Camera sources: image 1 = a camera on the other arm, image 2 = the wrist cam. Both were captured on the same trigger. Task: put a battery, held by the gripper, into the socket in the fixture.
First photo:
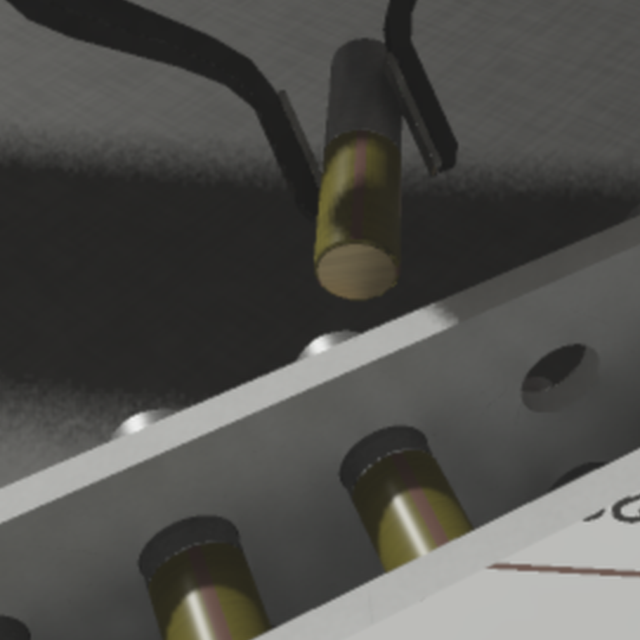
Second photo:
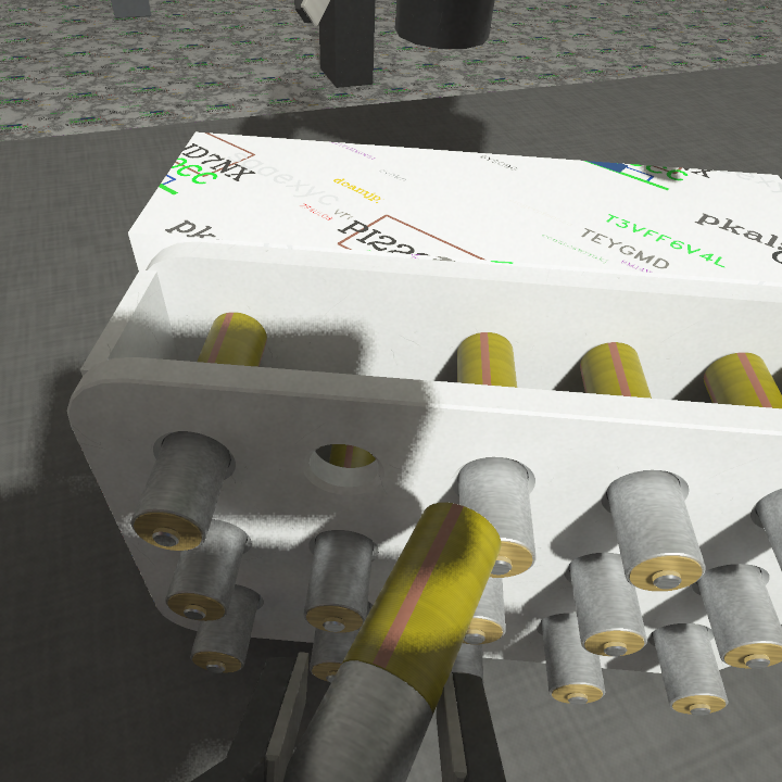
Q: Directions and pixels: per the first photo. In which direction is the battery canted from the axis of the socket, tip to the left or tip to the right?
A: Left
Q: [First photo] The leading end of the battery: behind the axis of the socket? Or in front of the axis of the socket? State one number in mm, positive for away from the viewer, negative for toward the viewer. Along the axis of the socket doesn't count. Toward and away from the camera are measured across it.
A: -14.0
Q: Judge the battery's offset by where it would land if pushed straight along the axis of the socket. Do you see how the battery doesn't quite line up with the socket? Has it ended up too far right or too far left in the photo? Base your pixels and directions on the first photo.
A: It's ended up too far left.
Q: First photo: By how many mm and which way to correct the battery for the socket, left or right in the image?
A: 14.0 mm right
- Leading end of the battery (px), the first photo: (357,272)
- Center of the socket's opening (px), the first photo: (543,354)
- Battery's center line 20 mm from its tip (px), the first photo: (362,169)
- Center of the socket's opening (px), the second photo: (343,470)
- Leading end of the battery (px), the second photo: (461,529)
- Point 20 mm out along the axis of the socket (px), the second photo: (325,590)
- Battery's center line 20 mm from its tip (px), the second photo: (393,674)
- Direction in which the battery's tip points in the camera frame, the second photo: [0.44, -0.62, 0.65]
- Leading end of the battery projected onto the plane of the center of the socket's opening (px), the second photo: (460,435)
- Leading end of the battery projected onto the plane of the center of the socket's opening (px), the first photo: (402,352)
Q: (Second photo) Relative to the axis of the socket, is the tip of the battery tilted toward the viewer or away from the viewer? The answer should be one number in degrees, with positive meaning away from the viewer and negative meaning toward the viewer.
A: 1.4
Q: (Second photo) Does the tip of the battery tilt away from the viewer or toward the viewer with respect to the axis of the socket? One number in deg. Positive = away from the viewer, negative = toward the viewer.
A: 1.4
